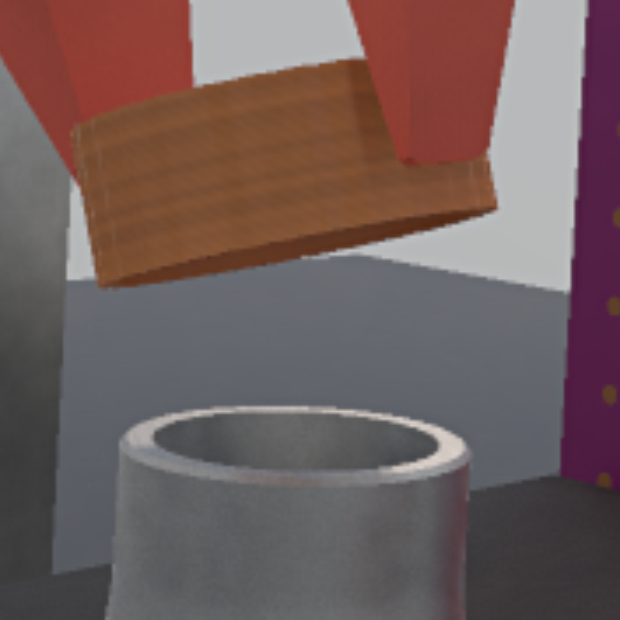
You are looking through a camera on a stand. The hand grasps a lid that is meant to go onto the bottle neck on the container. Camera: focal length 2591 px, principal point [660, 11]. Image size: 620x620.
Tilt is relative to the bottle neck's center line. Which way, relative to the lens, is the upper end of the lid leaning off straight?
Away from the lens
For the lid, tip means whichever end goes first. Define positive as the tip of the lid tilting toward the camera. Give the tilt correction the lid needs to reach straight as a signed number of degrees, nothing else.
-11
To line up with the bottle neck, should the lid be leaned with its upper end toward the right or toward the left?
Its upper end should be leaned toward the right.
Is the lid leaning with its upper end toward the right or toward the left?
Its upper end is leaning toward the left.
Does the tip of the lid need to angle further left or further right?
Further left
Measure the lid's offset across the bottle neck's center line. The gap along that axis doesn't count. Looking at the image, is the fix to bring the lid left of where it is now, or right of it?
The fix is to bring it right.
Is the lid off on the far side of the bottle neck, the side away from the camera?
No
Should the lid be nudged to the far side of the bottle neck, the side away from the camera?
Yes
